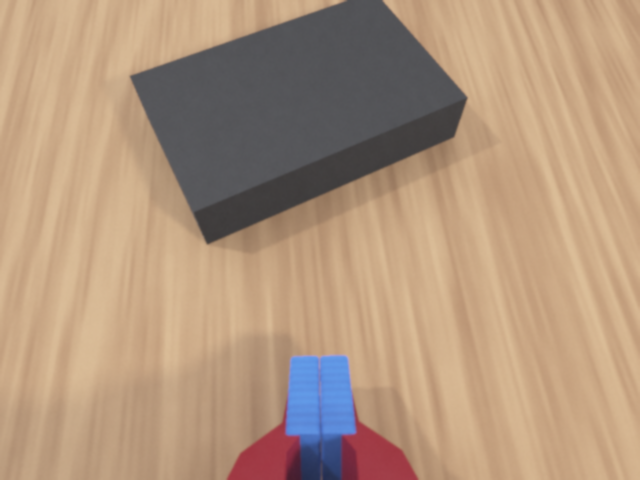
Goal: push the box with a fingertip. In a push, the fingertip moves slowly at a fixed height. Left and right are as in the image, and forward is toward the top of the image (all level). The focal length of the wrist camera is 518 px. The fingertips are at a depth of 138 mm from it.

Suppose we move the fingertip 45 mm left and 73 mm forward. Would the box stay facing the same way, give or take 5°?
No
